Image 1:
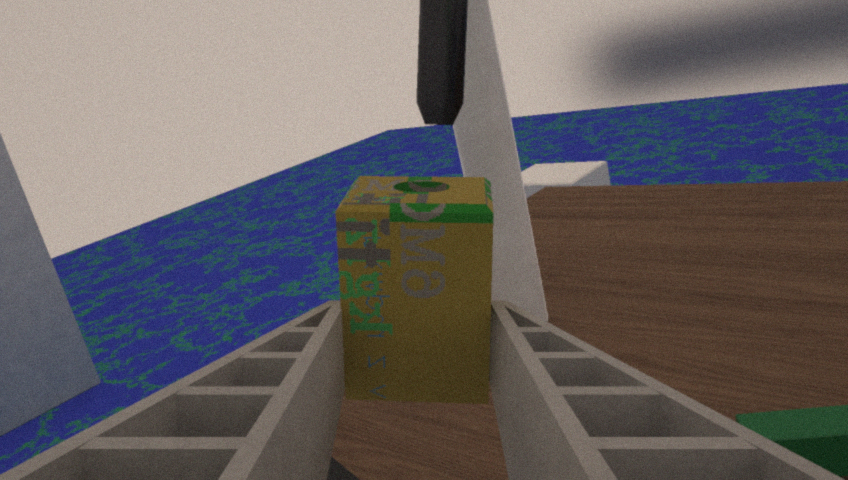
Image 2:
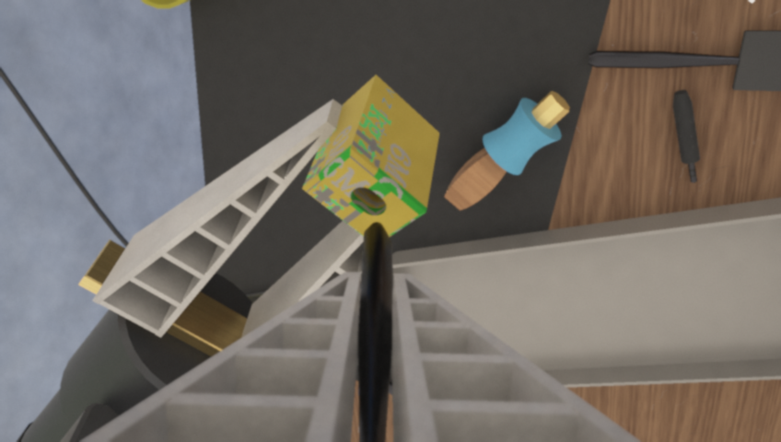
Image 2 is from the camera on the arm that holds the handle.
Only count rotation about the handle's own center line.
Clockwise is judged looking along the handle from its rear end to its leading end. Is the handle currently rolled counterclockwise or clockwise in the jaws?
Counterclockwise
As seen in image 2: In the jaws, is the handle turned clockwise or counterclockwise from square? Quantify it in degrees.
Counterclockwise, 26 degrees
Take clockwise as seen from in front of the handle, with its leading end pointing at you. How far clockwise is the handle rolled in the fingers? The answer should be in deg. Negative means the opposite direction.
26
